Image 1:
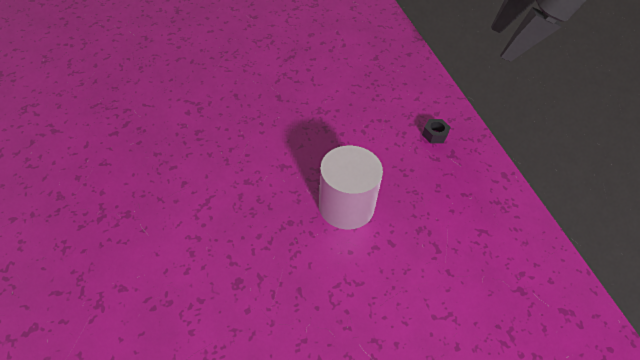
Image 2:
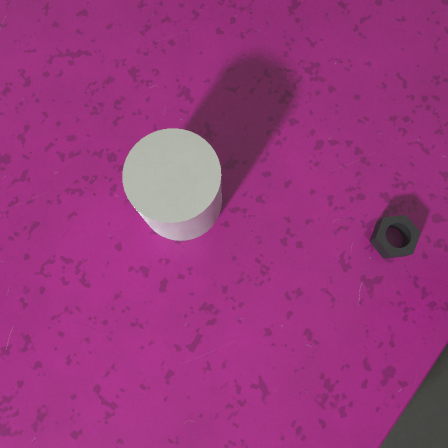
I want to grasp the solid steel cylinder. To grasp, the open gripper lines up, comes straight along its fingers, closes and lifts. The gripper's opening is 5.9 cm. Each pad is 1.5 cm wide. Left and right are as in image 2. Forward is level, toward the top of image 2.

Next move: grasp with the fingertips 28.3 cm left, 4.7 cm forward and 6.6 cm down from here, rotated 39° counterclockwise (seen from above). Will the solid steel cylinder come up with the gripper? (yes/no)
no
